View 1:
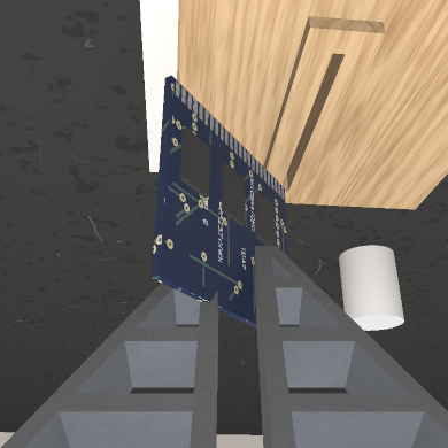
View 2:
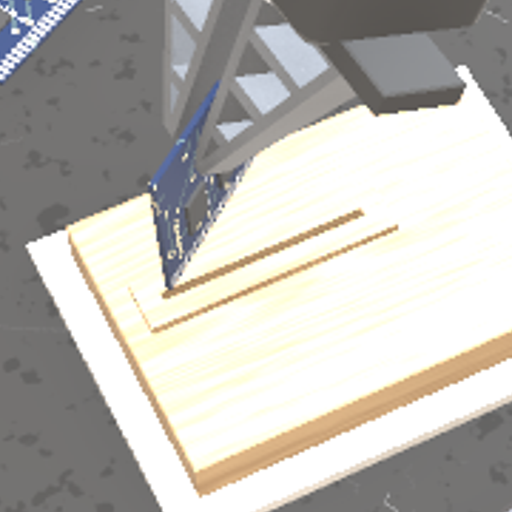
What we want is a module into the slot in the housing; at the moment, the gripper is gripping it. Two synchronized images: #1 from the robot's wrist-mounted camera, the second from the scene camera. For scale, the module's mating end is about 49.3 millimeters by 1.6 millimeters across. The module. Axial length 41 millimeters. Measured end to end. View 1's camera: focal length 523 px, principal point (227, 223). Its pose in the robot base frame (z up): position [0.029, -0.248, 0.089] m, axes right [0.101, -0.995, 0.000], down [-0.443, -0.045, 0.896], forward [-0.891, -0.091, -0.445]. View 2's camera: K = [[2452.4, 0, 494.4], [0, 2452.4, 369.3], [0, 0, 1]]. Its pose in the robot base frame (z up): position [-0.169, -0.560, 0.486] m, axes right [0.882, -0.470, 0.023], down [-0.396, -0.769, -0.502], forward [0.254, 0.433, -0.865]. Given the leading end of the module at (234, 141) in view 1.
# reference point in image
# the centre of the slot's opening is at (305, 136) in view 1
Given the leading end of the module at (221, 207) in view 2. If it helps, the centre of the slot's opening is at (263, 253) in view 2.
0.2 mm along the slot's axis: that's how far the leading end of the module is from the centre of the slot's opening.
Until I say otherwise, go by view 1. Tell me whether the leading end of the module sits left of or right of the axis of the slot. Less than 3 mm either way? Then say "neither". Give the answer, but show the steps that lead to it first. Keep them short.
Leading end at (234, 141), slot at (305, 136)
Gap along the axis ≈ 0.2 mm
Pushed straight in, it lands at (234, 140)
Its miss has a component of 71.7 px left
Scale that way ≈ 4.48 px/mm
Offset = 71.7 / 4.48 = 16.0 mm
So: Left

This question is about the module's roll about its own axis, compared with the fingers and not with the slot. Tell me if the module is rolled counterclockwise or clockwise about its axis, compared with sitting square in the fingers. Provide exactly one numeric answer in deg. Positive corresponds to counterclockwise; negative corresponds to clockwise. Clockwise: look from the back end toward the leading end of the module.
31

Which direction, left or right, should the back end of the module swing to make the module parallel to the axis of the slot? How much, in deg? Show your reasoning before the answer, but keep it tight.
Leading end at (234, 141)
30 mm back along its center line: (235, 264)
If it were straight, that would be at (235, 264)
The difference has a component of 0.0 px left
At about 4.98 px/mm, that's 0.0 / 4.98 = 0.0 mm
Its back end leans asin(0.0 / 30) = 0° that way
So: 0°

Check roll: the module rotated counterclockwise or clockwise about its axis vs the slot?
Counterclockwise

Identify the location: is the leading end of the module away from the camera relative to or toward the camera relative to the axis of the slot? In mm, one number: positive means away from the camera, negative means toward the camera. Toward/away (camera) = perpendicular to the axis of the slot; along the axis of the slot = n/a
0.1
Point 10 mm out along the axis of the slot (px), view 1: (309, 174)
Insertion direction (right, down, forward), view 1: [0.00, -0.90, 0.44]
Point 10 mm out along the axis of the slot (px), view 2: (261, 229)
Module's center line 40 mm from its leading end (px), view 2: (207, 102)
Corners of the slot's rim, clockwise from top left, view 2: (159, 292), (361, 207), (365, 215), (164, 300)
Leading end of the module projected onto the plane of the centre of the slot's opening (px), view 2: (221, 207)

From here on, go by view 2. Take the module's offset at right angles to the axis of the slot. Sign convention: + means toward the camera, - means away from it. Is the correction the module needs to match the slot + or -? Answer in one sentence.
The correction is +.

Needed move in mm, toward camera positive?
13.7 mm

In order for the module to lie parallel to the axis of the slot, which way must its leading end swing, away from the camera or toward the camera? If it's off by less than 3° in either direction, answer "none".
none
